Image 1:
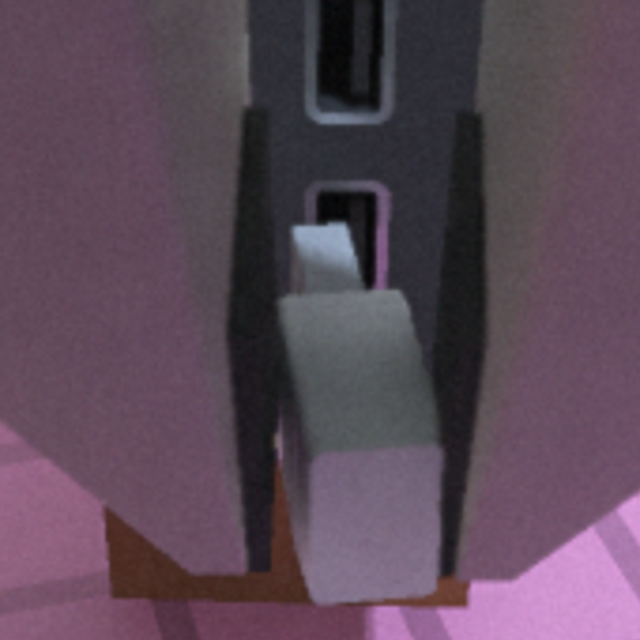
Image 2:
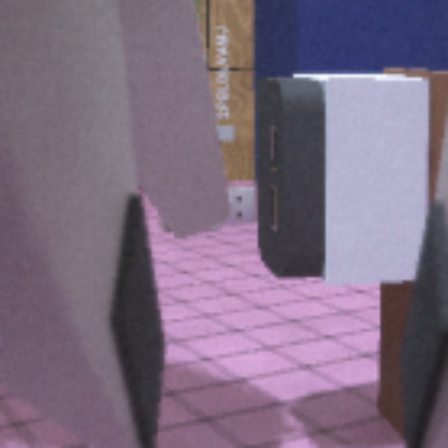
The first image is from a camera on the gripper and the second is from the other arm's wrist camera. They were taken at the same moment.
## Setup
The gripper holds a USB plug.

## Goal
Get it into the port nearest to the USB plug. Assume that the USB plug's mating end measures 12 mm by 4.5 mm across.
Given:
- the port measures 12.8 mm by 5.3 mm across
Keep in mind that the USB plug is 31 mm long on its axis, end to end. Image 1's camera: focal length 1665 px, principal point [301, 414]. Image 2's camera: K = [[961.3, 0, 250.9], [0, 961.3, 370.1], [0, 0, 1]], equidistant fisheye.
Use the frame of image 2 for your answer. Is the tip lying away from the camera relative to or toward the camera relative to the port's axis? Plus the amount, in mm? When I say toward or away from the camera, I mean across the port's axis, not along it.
Away, 2 mm
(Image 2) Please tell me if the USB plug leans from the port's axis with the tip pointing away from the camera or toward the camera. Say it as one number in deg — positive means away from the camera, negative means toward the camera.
9
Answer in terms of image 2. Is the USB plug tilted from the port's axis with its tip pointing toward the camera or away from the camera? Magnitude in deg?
Away, 9°
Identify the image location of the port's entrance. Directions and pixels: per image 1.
[346, 254]
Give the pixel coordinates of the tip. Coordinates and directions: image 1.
[318, 287]
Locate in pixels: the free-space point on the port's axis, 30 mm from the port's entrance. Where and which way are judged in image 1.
[338, 474]
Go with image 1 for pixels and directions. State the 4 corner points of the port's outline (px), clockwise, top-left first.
[316, 189], [378, 190], [374, 316], [315, 315]
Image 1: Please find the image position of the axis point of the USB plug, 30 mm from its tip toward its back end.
[374, 518]
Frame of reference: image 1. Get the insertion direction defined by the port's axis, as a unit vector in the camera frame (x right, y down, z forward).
[0.04, -0.60, 0.80]
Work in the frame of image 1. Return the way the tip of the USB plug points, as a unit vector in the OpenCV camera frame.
[-0.12, -0.59, 0.80]
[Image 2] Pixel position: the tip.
[253, 204]
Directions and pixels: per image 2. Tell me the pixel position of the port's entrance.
[274, 208]
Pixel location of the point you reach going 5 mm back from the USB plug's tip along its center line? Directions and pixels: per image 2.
[238, 205]
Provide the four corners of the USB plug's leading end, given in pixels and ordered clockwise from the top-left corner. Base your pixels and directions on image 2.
[250, 186], [255, 188], [255, 223], [250, 221]
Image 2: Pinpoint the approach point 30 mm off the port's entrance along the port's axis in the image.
[184, 212]
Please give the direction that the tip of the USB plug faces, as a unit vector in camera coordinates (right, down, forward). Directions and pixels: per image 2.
[0.94, -0.11, 0.33]
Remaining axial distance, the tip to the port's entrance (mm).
7 mm
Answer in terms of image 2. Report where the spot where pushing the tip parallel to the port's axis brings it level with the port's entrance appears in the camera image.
[273, 204]
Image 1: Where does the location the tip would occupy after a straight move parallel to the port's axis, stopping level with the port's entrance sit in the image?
[321, 244]
